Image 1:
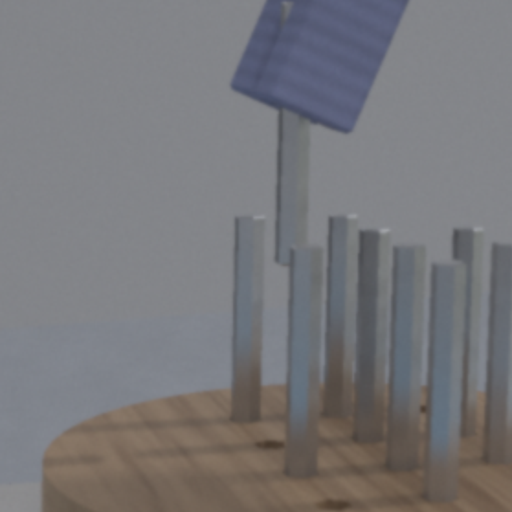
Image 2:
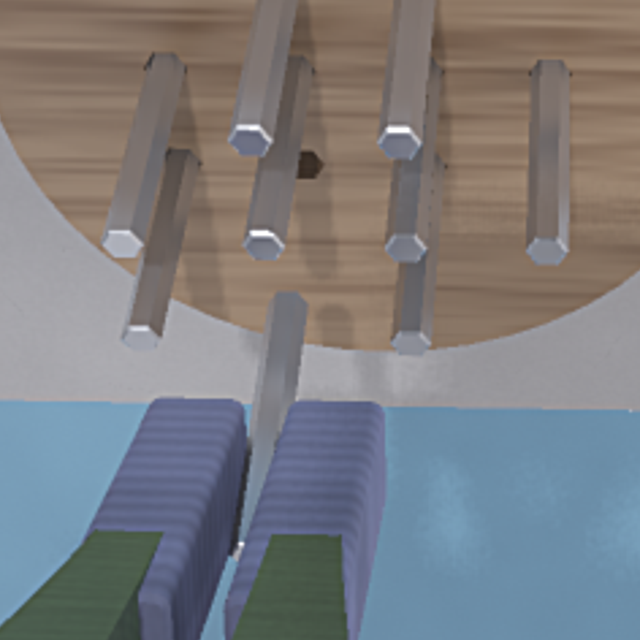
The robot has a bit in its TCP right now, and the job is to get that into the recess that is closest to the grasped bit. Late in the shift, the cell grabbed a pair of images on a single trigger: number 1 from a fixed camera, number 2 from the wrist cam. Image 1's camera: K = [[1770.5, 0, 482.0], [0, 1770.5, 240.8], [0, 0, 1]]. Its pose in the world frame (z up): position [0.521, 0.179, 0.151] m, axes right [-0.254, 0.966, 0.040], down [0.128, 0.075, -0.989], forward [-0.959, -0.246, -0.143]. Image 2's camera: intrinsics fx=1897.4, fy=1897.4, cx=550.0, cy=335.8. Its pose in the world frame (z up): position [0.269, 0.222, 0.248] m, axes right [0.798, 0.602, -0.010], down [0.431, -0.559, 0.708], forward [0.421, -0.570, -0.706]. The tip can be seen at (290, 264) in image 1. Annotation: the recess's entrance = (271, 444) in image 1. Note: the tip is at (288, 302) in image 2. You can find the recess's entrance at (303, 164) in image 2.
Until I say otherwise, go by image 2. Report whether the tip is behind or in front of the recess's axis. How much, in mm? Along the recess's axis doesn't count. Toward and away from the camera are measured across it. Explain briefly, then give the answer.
Image 2: tip at (288, 302), recess at (303, 164)
Image 1: tip at (290, 264), recess at (271, 444)
Let g be the gap along the axis, d the offset away from image 2's camera, and s the offset to the right in image 2
s ≈ 0.6 mm
In image 2 it looks 13.3 mm out along the axis: 0.65 g + 0.76 d = 13.3
In image 1 it looks 21.5 mm out along the axis: 0.97 g - 0.02 d - 0.26 s = 21.5
Solving: g = 22.3 mm, d = -1.6 mm
=> In front, 1.6 mm
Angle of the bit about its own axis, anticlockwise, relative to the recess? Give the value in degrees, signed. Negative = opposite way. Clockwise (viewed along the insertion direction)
0
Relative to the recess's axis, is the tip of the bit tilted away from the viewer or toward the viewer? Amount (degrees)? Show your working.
If it were straight, the bit would be seen about 45° from end-on
It's seen about 45° from end-on
Its back end leans 45 - 45 = 0°
=> 0°
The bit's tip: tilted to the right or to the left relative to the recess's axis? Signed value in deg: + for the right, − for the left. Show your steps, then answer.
Tip at (288, 302)
20 mm back along its center line: (265, 458)
If it were straight, that would be at (264, 458)
The difference has a component of 1.4 px to the right
At about 11.36 px/mm, that's 1.4 / 11.36 = 0.1 mm
Its back end leans asin(0.1 / 20) = 0° that way
=> 0
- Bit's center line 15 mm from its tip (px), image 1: (293, 139)
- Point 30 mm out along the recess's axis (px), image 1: (277, 199)
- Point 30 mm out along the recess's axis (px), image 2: (271, 370)
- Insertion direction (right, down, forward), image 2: [0.01, -0.71, 0.71]
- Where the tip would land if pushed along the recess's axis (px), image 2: (311, 153)
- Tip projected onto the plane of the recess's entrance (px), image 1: (285, 445)
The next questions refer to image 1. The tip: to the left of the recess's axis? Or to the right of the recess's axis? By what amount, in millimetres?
Right, 1.7 mm
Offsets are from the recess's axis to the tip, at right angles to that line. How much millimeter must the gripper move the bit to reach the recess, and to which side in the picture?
1.7 mm to the left
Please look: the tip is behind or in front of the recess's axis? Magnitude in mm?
In front, 0.5 mm
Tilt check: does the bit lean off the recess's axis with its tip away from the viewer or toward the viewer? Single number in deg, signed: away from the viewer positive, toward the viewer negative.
0
